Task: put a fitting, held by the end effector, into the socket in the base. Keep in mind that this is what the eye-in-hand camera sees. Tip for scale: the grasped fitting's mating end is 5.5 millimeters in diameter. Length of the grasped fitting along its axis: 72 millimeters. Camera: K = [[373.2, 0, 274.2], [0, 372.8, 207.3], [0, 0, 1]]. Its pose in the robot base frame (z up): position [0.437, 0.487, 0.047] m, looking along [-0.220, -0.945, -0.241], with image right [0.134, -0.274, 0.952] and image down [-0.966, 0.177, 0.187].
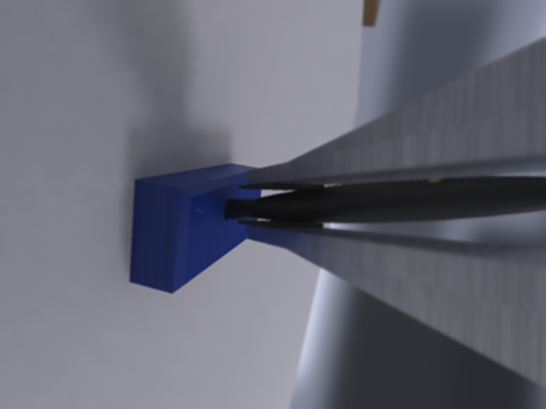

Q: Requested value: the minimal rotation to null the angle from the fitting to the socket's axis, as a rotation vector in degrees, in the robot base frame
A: [9, -15, 0]

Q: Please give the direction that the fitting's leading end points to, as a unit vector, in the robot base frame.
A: [-0.26, -0.15, -0.95]

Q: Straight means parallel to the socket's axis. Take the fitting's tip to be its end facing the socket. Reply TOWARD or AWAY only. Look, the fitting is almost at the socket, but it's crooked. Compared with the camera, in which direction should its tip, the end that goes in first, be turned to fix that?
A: TOWARD

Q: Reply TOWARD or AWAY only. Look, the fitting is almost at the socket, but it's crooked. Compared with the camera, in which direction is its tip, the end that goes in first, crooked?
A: AWAY

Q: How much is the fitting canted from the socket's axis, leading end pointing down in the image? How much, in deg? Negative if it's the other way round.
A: +12

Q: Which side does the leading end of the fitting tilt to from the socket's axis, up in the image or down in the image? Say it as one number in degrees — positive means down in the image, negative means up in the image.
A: +12
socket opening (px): [228, 209]
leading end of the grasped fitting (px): [232, 209]
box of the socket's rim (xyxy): [223, 197, 233, 220]
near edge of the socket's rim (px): [224, 208]
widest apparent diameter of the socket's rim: 23 px
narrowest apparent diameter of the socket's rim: 8 px
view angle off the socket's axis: 69°
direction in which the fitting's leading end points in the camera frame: [-0.90, 0.05, 0.43]
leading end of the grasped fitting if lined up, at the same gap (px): [231, 209]
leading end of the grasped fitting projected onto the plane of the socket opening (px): [229, 209]
